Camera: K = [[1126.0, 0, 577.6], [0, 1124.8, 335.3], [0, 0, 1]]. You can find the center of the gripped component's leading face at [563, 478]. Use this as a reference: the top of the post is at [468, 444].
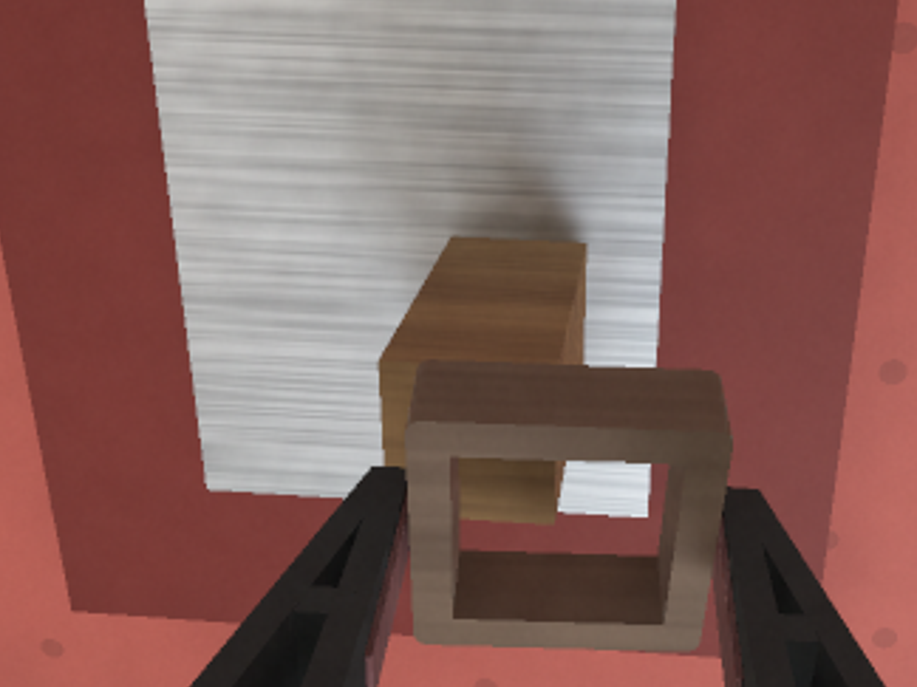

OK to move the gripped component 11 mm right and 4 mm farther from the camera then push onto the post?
No. That move goes the wrong way. Tilt the gripped component's back end 8° left and 9° closer to the camera, pivoting on its leading end. Turn it 2° counterclockwise, as seen from its back end. Move the gripped component 11 mm left and 4 mm farther from the camera. Then guide it straight on.
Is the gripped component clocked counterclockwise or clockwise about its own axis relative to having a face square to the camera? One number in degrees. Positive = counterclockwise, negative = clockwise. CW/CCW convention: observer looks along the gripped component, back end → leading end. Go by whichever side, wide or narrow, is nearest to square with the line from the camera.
-3
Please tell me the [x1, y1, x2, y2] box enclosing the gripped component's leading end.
[416, 357, 723, 582]
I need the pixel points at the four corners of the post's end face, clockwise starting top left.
[377, 360], [557, 370], [554, 524], [386, 514]
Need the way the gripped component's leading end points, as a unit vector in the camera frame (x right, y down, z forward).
[-0.01, -0.56, 0.83]
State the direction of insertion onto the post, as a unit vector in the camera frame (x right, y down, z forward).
[0.08, -0.40, 0.91]
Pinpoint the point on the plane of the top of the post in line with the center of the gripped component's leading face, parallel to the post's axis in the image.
[571, 437]
